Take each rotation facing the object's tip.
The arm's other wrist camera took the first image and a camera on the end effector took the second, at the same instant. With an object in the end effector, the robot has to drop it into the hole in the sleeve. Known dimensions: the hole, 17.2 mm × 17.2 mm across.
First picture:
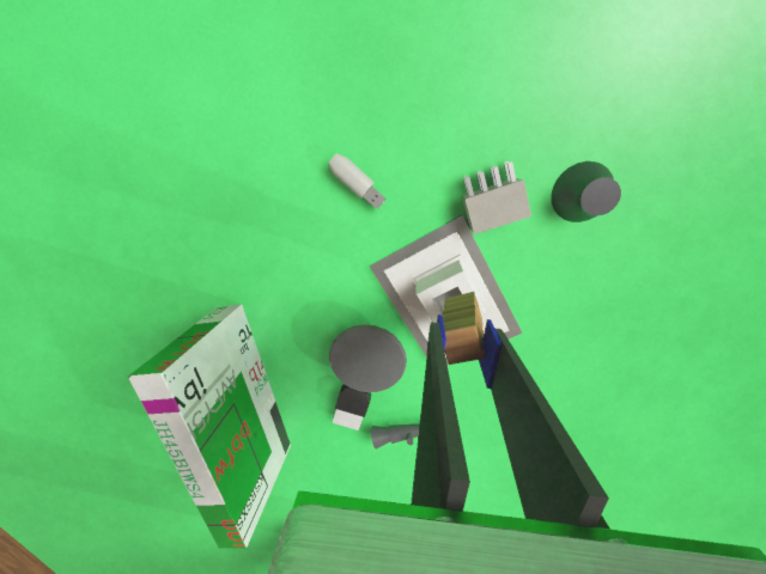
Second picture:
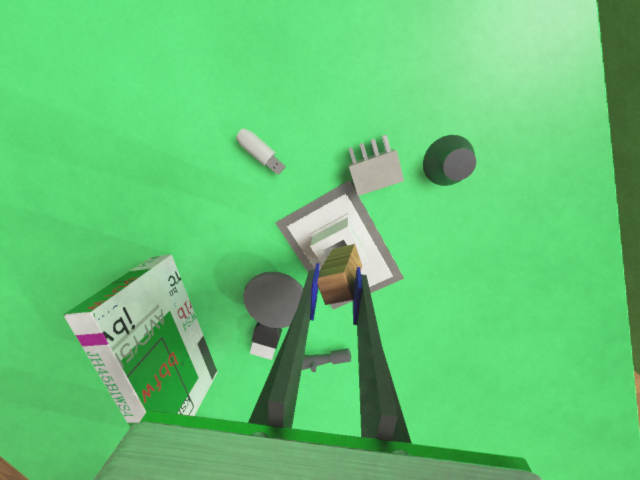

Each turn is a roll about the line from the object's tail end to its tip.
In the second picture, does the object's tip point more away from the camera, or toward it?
Away
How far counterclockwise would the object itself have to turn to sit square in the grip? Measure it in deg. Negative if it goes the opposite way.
24
